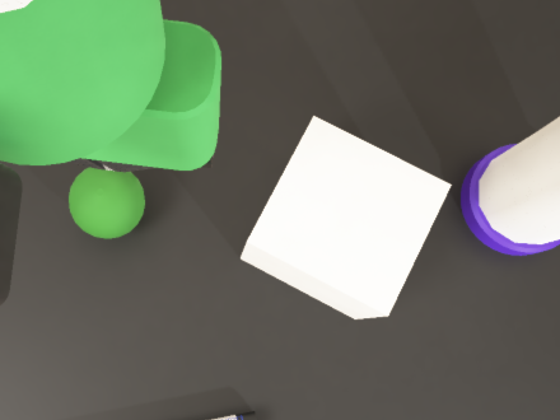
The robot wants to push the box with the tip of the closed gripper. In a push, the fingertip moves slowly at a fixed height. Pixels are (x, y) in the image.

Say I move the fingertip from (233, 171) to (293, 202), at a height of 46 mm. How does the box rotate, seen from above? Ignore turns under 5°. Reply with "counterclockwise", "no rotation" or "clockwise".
no rotation
